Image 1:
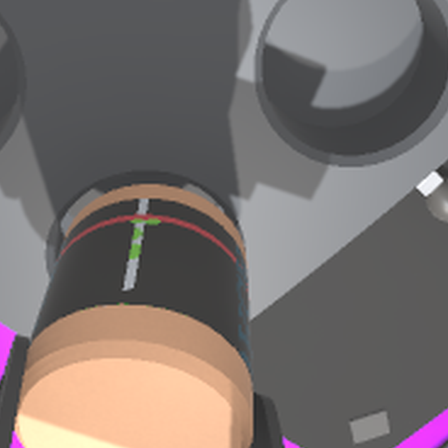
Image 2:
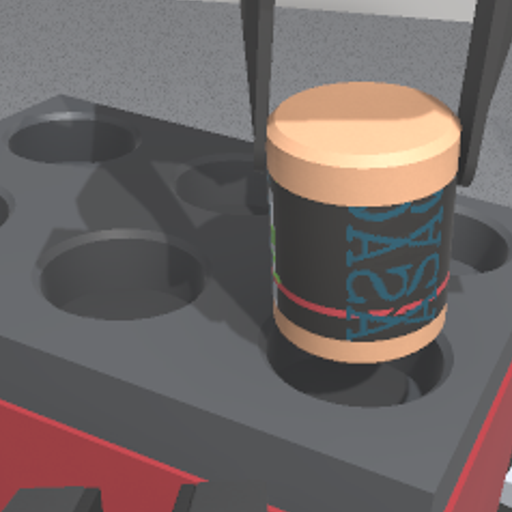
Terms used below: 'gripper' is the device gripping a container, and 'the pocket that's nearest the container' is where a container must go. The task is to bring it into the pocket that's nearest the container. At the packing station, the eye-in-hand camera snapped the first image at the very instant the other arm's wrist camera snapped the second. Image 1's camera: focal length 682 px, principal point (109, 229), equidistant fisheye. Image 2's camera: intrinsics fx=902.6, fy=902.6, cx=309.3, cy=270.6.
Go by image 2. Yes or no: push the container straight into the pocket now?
No. Tilt the container's tail end 4.9 deg right and 3.7 deg to the far side, pivoting on its leading end. Move the container 4 mm to the near side. Then slide it straight in.
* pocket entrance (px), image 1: (145, 260)
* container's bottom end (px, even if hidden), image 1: (154, 260)
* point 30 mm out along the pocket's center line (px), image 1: (148, 341)
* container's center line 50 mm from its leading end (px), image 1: (130, 424)
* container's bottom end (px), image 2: (359, 314)
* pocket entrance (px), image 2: (355, 344)
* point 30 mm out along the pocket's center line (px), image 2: (369, 238)
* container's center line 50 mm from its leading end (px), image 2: (362, 129)
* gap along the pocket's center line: 6 mm
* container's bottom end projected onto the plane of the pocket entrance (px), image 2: (356, 335)
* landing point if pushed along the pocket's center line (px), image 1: (153, 246)

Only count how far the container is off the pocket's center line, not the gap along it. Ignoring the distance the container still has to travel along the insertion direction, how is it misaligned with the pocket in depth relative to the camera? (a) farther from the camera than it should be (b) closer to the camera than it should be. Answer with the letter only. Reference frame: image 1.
b

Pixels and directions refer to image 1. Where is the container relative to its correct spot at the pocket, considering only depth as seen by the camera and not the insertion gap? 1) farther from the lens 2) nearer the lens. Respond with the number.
2
